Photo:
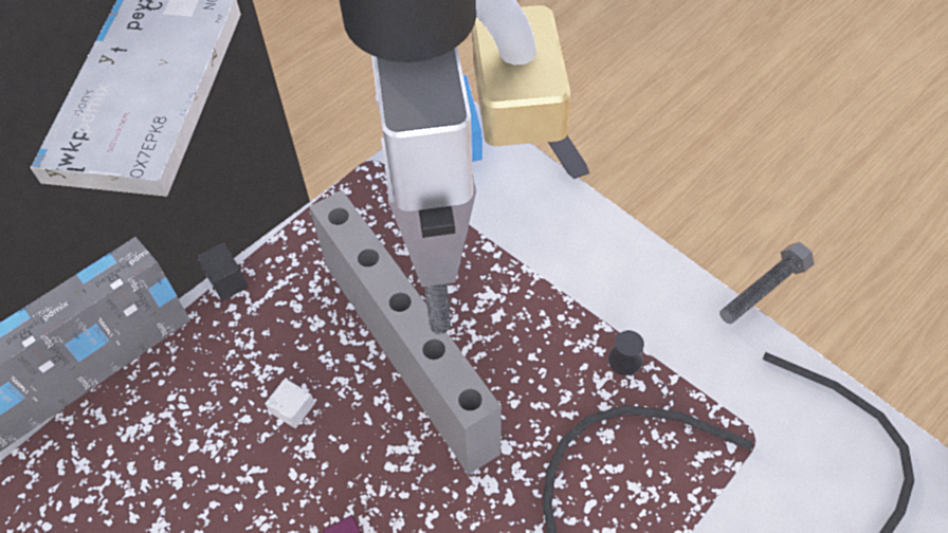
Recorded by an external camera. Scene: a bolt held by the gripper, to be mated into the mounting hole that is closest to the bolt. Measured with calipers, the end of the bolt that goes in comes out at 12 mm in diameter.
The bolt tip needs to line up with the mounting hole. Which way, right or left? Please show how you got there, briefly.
Tip at (440, 325), mounting hole at (433, 349)
Gap along the axis ≈ 26.8 mm
Pushed straight in, it lands at (442, 348)
Its miss has a component of 8.6 px right
Scale that way ≈ 1.75 px/mm
Offset = 8.6 / 1.75 = 4.9 mm
Final answer: left
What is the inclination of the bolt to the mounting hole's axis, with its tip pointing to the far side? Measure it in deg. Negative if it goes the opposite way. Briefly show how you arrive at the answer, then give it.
If it were straight, the bolt would be seen about 29° from end-on
It's seen about 29° from end-on
Its rear end leans 29 - 29 = 0°
Final answer: 0
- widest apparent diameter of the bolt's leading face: 21 px
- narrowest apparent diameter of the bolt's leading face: 18 px
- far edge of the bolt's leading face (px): (439, 316)
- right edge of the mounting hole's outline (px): (445, 348)
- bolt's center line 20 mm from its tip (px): (438, 307)
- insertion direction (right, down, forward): [0.02, 0.54, 0.84]
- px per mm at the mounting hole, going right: 1.8
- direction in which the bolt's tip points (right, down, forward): [0.02, 0.54, 0.84]
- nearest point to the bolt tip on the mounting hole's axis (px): (431, 326)
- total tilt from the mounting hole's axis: 0°
